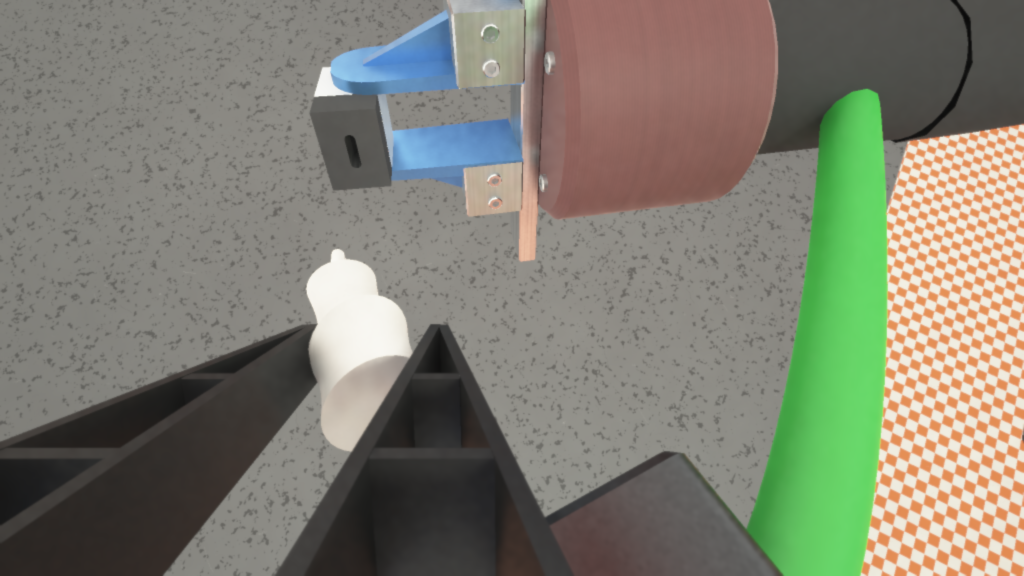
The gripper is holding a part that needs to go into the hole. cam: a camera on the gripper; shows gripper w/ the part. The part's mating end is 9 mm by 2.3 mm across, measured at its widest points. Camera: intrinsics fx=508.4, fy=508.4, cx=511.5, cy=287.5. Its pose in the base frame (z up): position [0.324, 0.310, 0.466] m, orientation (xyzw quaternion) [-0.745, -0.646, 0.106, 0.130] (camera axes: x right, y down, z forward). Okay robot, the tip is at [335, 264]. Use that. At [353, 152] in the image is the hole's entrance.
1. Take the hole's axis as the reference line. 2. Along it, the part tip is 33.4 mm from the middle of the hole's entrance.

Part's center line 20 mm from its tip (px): [354, 330]
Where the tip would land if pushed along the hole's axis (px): [349, 175]
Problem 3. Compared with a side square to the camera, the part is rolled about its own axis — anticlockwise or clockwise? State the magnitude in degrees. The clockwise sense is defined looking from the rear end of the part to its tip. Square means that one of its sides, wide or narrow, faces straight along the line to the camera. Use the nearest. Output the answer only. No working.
Clockwise, 16 deg
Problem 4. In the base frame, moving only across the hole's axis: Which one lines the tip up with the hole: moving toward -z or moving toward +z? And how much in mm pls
+z, 6 mm
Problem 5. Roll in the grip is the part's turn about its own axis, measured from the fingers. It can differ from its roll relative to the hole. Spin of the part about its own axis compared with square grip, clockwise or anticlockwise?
Clockwise
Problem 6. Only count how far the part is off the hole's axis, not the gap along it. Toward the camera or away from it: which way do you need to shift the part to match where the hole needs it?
Toward
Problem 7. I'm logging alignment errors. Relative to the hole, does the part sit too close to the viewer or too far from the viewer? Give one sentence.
It sits too far from the viewer.
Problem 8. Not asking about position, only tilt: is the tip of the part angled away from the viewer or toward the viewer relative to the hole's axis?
Away
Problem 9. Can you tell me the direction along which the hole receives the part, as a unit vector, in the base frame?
[-0.91, 0.00, -0.41]
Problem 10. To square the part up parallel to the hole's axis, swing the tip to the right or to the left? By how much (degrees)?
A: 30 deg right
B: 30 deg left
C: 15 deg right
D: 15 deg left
C
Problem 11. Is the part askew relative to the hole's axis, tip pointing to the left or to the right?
Left
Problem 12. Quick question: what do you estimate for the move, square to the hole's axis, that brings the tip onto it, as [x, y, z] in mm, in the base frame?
[-2.7, 2.7, 5.9]
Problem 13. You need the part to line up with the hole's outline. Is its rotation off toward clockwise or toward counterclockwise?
It's off toward clockwise.
